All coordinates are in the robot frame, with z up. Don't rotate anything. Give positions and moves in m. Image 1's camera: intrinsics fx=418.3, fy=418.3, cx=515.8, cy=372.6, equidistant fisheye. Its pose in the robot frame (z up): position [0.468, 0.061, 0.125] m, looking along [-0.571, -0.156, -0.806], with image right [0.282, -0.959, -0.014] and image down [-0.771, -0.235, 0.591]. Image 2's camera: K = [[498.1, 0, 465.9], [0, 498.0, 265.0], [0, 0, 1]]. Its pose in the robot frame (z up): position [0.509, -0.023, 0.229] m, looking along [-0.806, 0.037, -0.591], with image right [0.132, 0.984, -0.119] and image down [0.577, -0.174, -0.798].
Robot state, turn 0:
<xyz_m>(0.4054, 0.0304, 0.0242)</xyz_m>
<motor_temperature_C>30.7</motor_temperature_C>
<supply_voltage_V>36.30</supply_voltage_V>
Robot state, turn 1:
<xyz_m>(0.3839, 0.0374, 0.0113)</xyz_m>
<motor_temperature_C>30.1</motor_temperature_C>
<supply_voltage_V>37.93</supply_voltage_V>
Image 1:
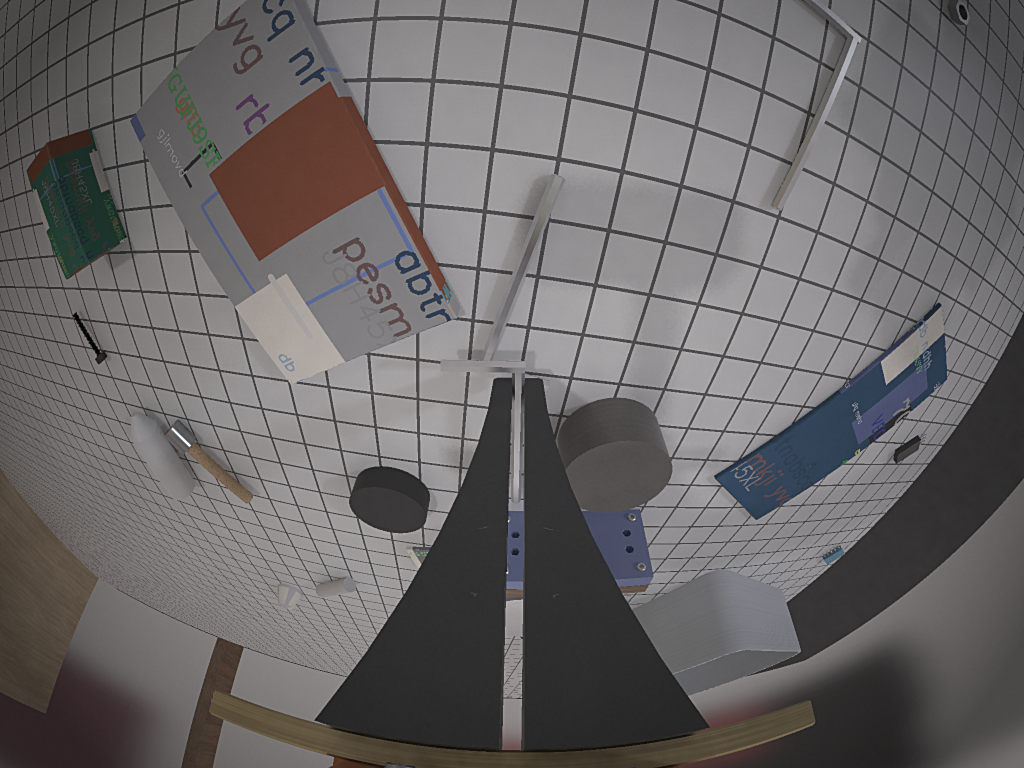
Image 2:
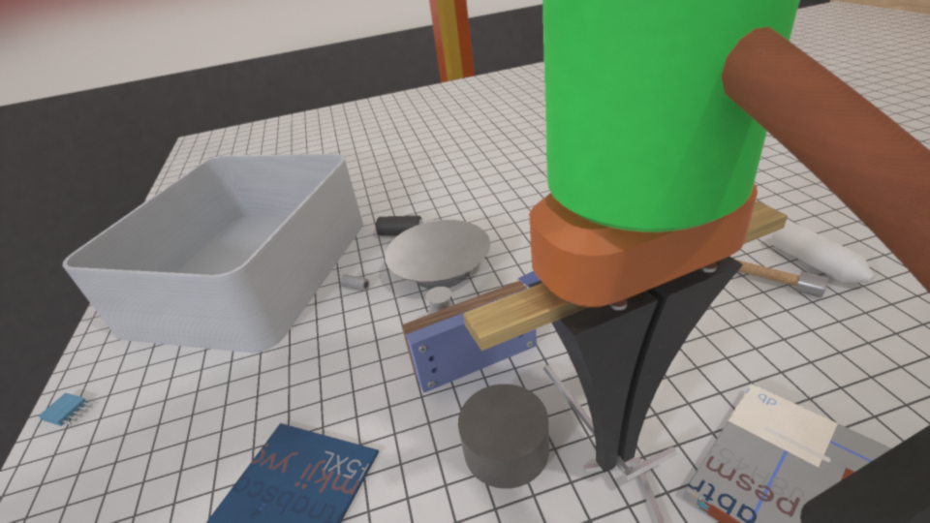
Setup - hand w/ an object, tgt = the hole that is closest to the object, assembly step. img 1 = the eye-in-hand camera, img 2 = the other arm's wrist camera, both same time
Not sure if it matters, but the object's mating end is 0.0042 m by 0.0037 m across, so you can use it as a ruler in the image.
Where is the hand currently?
(0.3839, 0.0374, 0.0113)

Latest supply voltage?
37.93 V

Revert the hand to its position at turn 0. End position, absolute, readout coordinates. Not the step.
(0.4054, 0.0304, 0.0242)
